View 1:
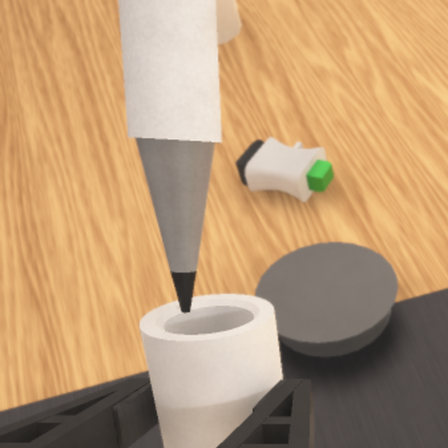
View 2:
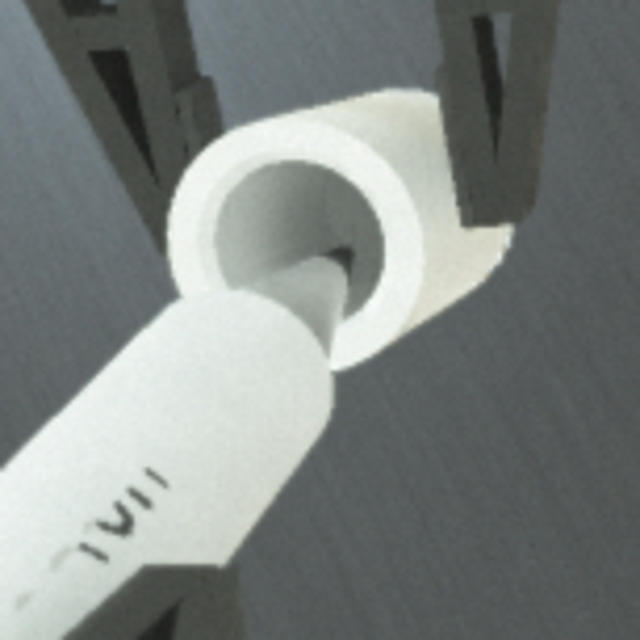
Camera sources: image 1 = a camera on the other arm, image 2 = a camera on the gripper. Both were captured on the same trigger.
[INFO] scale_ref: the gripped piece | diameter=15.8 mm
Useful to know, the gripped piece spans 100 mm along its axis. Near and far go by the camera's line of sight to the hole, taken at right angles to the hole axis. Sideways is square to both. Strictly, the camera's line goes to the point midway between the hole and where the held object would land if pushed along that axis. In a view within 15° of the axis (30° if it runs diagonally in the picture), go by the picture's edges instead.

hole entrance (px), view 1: (208, 315)
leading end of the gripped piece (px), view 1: (185, 311)
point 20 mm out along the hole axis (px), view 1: (192, 215)
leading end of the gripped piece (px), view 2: (346, 253)
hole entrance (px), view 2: (296, 248)
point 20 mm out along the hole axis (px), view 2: (226, 278)
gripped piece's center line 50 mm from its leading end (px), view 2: (165, 463)
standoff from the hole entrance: 0.3 mm
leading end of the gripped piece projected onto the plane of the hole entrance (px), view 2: (347, 252)
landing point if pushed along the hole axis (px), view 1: (186, 313)

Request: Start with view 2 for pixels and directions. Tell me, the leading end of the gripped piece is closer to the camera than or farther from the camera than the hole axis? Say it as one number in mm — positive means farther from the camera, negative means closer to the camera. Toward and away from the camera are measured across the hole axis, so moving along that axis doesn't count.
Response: -4.3

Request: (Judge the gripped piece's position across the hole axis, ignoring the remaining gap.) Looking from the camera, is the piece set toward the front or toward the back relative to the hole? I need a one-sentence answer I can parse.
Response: It is set toward the front.

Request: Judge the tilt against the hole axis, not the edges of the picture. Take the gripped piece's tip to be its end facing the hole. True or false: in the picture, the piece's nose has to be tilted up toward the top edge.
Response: False

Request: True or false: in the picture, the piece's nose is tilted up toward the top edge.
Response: True

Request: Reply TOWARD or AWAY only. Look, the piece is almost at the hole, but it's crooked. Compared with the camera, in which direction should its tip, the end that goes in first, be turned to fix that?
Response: AWAY
